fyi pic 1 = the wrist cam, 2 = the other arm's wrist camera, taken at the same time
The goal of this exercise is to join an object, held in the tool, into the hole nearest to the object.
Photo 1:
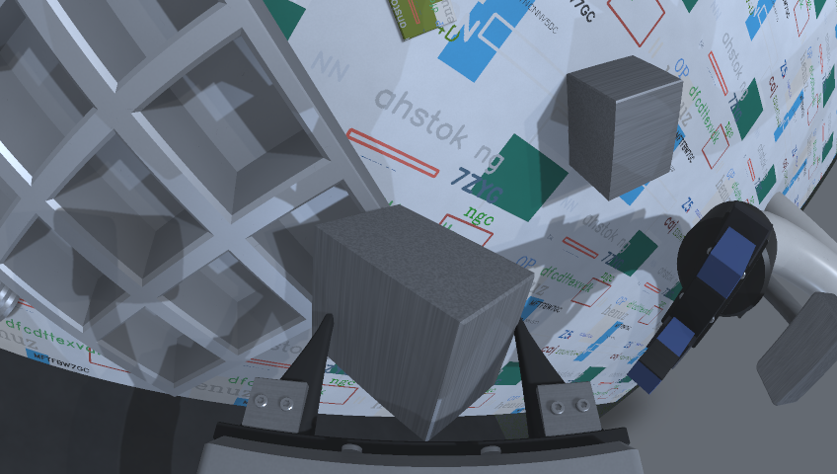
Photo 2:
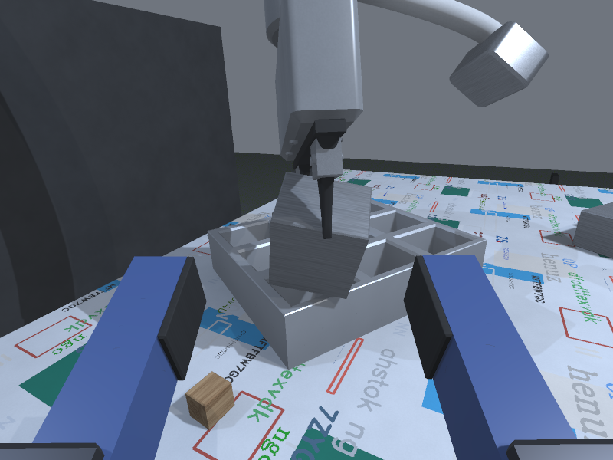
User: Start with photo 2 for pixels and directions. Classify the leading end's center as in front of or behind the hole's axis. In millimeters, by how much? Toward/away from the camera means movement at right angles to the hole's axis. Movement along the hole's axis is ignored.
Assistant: 7.3 mm in front
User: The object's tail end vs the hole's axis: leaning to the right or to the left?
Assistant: right
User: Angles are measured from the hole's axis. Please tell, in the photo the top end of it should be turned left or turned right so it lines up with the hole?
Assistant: left
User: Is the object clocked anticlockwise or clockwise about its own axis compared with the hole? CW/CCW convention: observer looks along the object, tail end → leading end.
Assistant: clockwise
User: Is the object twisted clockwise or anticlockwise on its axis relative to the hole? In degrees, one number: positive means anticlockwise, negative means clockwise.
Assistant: -39.0
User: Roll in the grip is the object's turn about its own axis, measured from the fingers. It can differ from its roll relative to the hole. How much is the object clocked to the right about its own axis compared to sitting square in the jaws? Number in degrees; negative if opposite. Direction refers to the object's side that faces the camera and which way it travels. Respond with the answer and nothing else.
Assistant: -13.1
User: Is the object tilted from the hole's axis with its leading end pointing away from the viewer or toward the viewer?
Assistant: away
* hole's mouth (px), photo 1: [329, 254]
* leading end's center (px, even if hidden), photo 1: [353, 272]
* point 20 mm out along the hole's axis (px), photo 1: [337, 289]
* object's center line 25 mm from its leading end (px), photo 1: [398, 304]
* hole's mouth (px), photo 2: [310, 278]
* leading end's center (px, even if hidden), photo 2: [311, 266]
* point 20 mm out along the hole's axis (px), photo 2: [309, 253]
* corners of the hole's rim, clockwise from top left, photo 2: [265, 277], [324, 258], [357, 280], [292, 304]
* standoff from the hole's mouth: 13.4 mm
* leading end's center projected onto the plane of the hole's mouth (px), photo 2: [312, 284]
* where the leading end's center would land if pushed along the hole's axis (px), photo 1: [347, 250]
